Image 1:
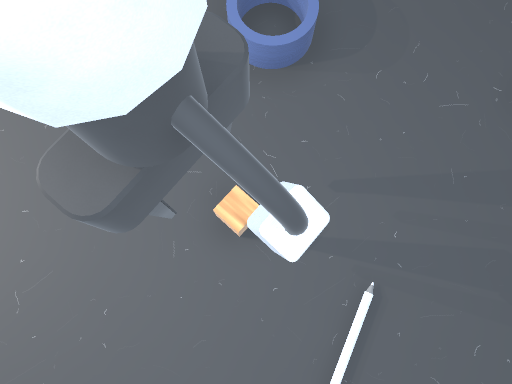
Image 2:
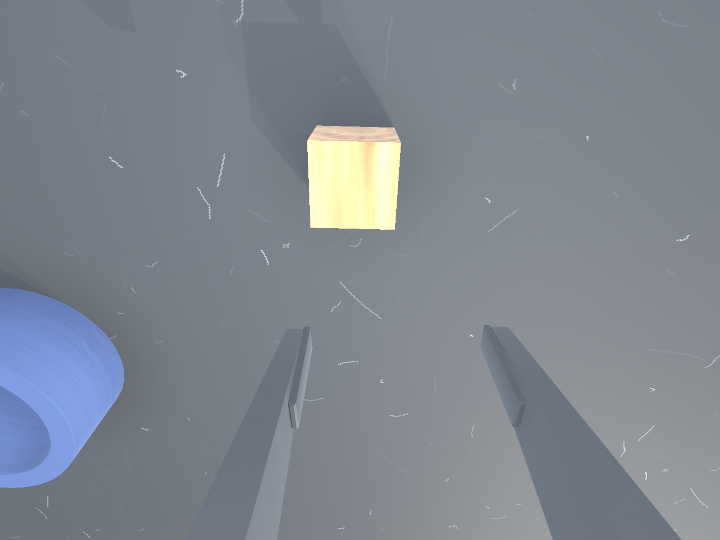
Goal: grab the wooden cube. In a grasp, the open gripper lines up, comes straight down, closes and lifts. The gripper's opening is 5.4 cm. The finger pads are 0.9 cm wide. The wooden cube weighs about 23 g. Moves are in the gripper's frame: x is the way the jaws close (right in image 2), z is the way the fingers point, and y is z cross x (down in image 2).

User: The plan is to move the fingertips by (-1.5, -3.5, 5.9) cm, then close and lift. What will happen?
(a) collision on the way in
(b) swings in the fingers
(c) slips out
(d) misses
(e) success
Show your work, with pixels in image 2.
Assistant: Open fingertips: (283, 178) and (416, 176)
Their height above the table: 2.1 cm
Way in: clear.
The fingers overlap it by 1.2 cm from their tips.
Width at the pads: 3.3 cm
Once gripped, the pads press on it head-on.
Weight: about 23 g
Center of mass: (354, 175), 0.1 cm horizontally from the middle of where it's gripped
The pads can hold that.
Answer: e
